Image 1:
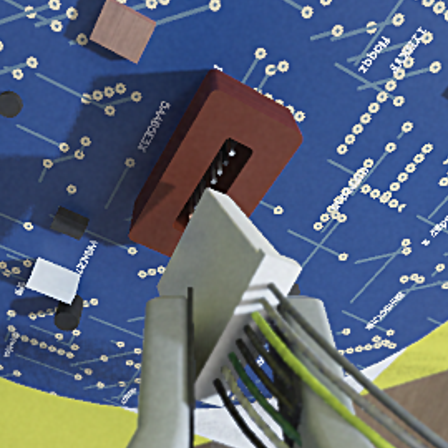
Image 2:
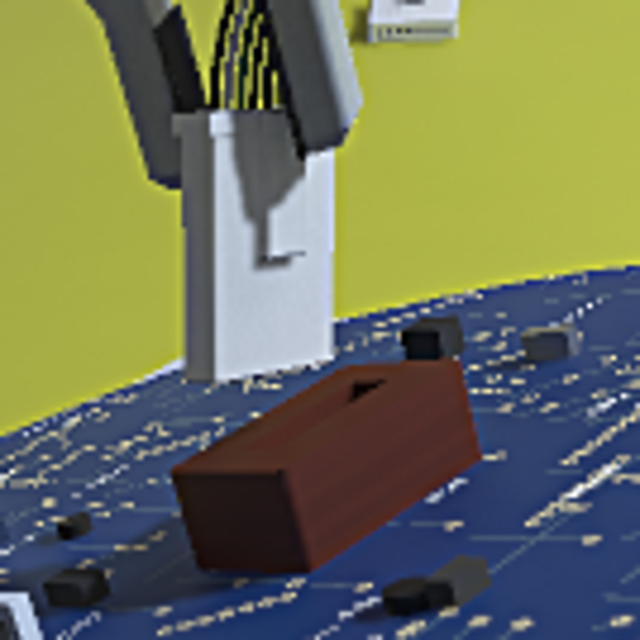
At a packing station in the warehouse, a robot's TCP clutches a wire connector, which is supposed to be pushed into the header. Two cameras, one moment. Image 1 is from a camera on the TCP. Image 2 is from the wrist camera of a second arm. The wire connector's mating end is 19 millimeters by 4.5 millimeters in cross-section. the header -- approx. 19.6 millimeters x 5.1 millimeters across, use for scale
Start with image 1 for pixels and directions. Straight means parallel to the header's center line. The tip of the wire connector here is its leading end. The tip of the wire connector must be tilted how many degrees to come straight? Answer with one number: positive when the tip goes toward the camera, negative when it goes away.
+9°
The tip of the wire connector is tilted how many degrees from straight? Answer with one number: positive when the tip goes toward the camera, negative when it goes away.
-9°
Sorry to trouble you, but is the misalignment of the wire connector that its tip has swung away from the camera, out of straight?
Yes
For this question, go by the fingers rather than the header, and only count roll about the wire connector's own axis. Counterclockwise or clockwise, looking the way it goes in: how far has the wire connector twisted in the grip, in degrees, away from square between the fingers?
clockwise, 26 degrees
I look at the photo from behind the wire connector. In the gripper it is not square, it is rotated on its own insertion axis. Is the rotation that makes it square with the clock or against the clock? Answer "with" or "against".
against
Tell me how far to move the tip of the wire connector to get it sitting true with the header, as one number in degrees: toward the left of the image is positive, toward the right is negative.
-13°
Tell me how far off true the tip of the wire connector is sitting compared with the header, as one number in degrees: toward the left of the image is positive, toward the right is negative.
13°
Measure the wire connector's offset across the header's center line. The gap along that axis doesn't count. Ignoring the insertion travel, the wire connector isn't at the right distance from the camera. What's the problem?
It's too far from the camera.
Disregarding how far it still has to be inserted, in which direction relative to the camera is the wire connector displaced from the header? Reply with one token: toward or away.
away
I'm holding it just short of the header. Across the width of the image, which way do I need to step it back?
To the right.
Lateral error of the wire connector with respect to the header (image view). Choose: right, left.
Left
